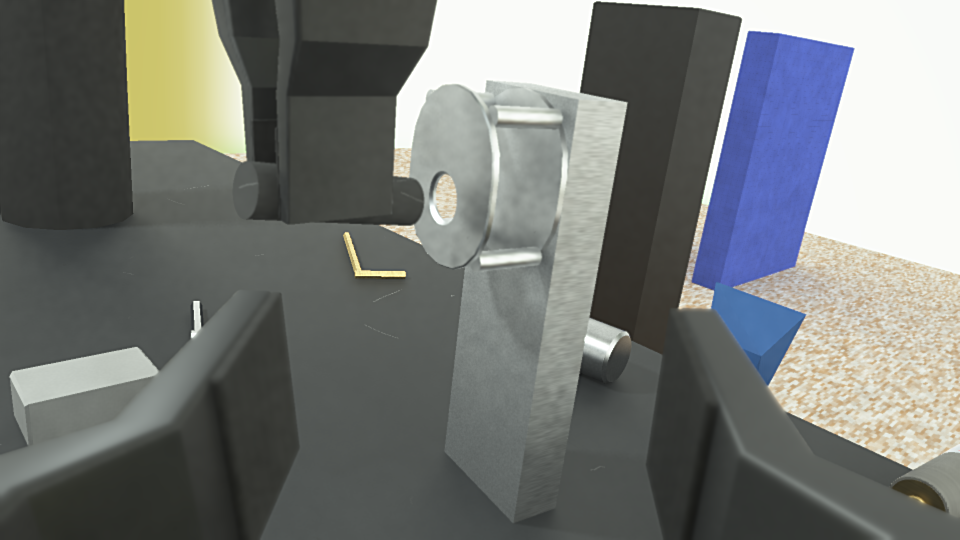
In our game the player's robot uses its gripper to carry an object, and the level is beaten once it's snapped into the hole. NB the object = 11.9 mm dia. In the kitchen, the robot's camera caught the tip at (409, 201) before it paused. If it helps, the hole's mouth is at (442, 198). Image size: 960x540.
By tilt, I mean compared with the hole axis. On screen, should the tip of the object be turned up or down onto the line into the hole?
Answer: up
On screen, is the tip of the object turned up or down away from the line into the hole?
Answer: down
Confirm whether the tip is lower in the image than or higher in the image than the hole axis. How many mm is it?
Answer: Lower, 1 mm
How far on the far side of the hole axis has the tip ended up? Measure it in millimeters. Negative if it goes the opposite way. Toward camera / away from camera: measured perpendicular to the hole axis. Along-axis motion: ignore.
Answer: -3
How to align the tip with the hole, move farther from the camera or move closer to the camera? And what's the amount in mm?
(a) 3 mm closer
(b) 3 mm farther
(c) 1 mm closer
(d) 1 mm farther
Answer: b
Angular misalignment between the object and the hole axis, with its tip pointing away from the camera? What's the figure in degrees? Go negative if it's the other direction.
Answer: 10
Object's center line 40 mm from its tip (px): (254, 190)
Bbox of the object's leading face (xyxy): [394, 177, 424, 226]
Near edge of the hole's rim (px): (454, 197)
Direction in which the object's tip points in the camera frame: [0.73, -0.01, 0.69]
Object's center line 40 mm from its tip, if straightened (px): (243, 208)
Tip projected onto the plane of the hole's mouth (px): (448, 200)
